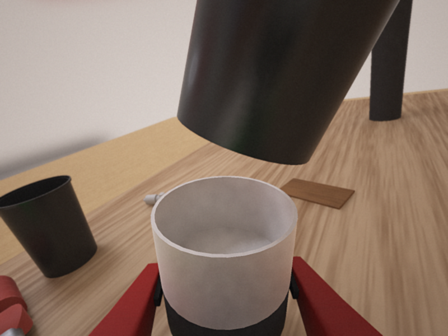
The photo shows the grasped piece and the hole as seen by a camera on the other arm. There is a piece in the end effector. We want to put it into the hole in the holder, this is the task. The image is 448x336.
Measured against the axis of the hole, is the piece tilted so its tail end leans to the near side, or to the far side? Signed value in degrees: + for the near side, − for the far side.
0.7

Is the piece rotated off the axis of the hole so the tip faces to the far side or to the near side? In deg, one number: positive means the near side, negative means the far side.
-0.7

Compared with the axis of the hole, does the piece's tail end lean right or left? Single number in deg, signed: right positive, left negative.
18.6

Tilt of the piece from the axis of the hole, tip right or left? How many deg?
18.6° left

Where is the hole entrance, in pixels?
x=224, y=205

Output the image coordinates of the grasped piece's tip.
x=244, y=132

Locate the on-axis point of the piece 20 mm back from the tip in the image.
x=265, y=73

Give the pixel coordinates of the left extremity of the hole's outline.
x=157, y=205

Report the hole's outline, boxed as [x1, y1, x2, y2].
[154, 177, 293, 253]

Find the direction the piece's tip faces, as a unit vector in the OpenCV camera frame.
[-0.30, 0.87, 0.39]

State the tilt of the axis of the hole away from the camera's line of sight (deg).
58.3

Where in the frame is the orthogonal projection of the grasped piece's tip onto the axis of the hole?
x=222, y=133

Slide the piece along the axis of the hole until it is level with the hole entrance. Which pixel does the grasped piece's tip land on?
x=243, y=204

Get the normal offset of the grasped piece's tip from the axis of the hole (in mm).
7.6
